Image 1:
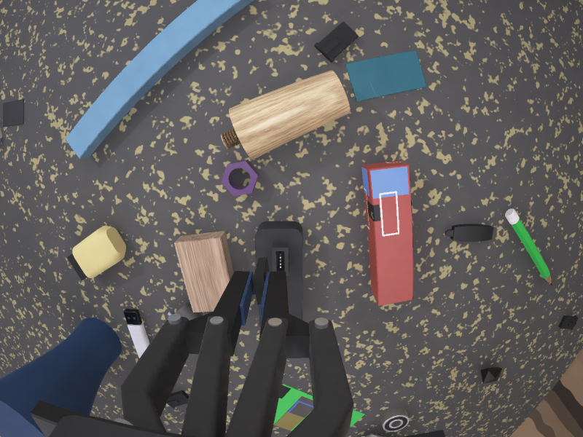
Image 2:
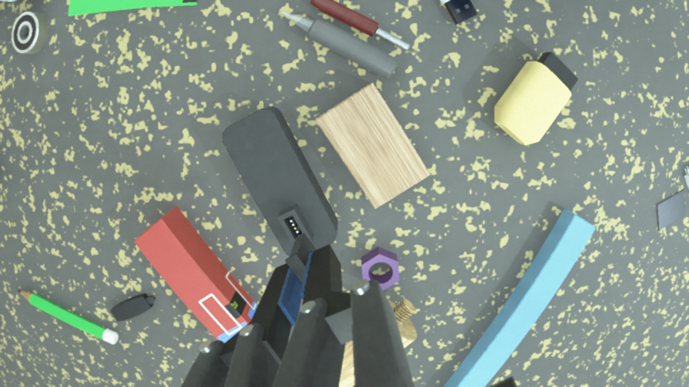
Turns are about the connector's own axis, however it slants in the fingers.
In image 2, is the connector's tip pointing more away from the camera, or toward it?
Away

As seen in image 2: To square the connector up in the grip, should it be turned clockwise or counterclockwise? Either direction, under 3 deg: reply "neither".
Clockwise

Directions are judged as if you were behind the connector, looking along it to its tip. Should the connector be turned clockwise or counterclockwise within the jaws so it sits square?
Clockwise

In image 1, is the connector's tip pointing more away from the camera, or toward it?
Away

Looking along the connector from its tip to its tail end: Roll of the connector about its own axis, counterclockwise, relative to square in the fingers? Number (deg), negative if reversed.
-7

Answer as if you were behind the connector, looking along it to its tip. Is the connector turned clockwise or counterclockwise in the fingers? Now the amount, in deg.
Counterclockwise, 7 deg
